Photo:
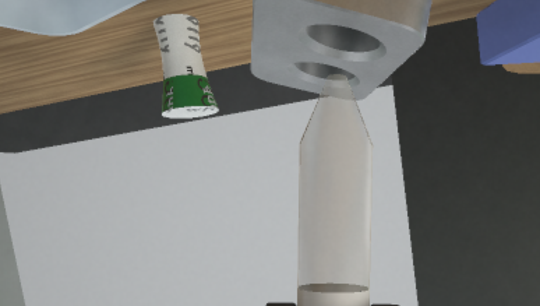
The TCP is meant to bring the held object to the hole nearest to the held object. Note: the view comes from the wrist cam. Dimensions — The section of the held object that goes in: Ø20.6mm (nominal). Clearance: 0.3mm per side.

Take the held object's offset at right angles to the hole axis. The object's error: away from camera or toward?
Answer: Toward the camera.
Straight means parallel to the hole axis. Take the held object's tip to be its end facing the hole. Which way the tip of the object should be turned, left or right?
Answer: It should be turned to the right.
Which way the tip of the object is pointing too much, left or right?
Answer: It points too much to the left.
